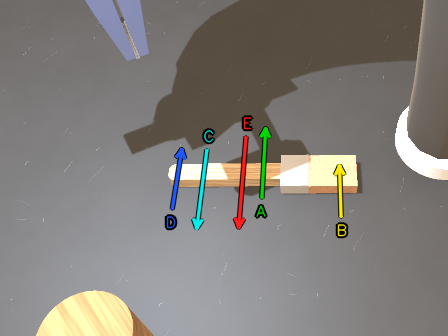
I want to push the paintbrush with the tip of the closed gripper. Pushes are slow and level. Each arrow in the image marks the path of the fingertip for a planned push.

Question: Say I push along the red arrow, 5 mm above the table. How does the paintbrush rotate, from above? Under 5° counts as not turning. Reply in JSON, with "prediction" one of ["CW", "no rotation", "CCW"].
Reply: {"prediction": "CCW"}

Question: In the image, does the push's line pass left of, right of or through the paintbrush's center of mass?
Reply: Left of it

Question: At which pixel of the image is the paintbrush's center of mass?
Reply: [276, 174]

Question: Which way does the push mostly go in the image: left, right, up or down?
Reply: down

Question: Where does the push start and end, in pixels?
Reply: From [245, 137] to [238, 227]
